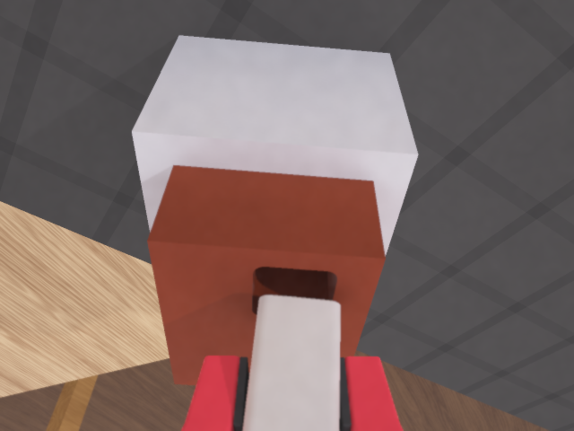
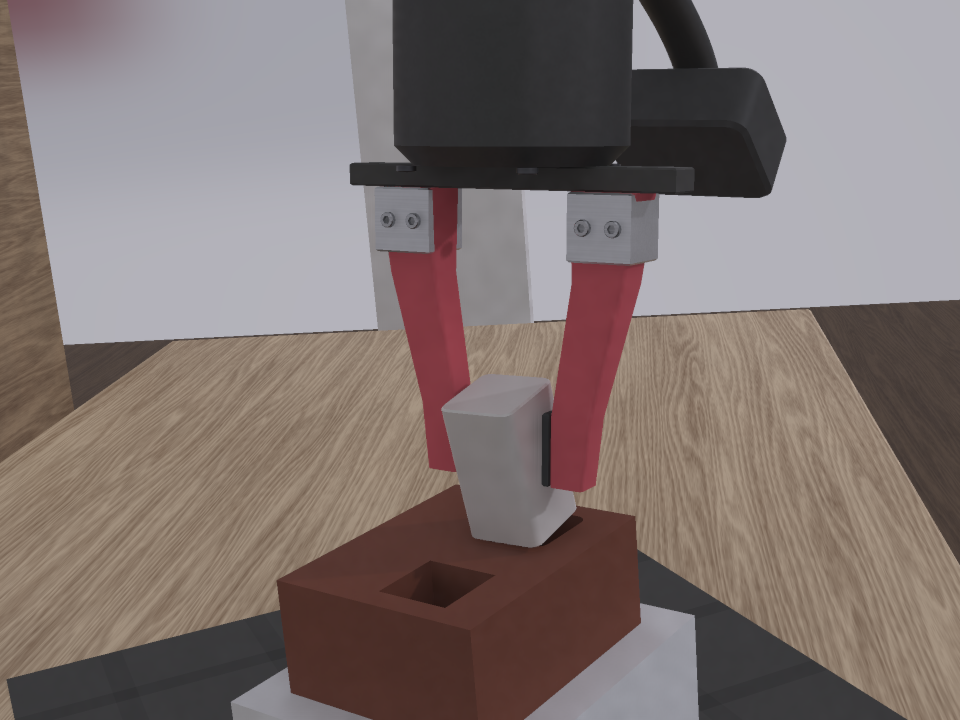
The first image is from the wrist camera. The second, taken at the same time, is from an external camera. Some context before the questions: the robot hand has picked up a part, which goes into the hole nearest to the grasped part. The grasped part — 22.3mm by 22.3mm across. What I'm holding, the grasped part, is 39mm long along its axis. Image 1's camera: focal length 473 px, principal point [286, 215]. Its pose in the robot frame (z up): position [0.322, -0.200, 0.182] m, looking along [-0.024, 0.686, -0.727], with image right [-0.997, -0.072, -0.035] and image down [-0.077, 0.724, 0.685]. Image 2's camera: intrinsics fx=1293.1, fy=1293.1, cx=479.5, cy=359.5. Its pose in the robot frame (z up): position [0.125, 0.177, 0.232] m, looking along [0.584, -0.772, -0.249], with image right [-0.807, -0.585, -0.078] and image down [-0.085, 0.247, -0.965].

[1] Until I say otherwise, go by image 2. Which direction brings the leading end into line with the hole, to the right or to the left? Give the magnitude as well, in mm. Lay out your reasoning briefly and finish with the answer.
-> Leading end at [524, 522], hole at [529, 525]
Gap along the axis ≈ 2.9 mm
Pushed straight in, it lands at [525, 533]
Its miss has a component of 4.7 px to the left
Scale that way ≈ 3.7 px/mm
Offset = 4.7 / 3.7 = 1.3 mm
=> 1.3 mm right

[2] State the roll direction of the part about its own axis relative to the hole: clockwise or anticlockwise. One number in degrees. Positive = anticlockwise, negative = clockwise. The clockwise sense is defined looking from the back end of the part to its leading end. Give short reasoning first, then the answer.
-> Across its leading end, its midline runs from [492, 517] to [558, 528]
Matched to the hole, that would run from [492, 517] to [557, 528]
So it's rolled about 0°
=> 0

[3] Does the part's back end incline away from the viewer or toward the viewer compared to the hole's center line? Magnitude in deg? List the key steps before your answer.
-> Leading end at [524, 522]
30 mm back along its center line: [502, 423]
If it were straight, that would be at [516, 416]
The difference has a component of 4.4 px toward the viewer
At about 1.13 px/mm, that's 4.4 / 1.13 = 3.9 mm
Its back end leans asin(3.9 / 30) = 7° that way, so its leading end points away from the viewer
=> 7° toward

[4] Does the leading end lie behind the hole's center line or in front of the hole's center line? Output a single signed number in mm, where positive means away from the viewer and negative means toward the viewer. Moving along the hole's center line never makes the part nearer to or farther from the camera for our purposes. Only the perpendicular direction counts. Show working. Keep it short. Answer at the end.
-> Image 2: leading end at [524, 522], hole at [529, 525]
Image 1: leading end at [297, 314], hole at [292, 295]
Let g be the gap along the axis, d the offset away from image 2's camera, and s the offset to the right in image 2
s ≈ -1.3 mm
In image 2 it looks 0.9 mm out along the axis: 0.93 g + 0.37 d = 0.9
In image 1 it looks 5.3 mm out along the axis: 0.8 g - 0.51 d - 0.32 s = 5.3
Solving: g = 2.9 mm, d = -5.0 mm
=> -5.0

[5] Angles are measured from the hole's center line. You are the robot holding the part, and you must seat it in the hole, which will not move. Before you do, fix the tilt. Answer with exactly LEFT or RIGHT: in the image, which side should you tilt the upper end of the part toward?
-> RIGHT

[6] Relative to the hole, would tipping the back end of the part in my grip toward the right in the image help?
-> Yes

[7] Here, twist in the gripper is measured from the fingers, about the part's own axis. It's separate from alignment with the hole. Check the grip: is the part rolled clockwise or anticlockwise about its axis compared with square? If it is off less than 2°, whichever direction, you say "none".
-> Clockwise
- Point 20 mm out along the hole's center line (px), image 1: [290, 358]
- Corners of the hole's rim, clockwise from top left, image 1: [253, 265], [339, 272], [327, 321], [251, 315]
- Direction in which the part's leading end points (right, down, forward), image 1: [0.08, -0.80, 0.59]
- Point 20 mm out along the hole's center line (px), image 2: [524, 456]
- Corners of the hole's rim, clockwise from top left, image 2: [470, 533], [518, 505], [587, 518], [541, 548]
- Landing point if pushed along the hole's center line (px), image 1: [297, 305]

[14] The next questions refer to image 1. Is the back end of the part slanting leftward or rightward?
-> It slants leftward.
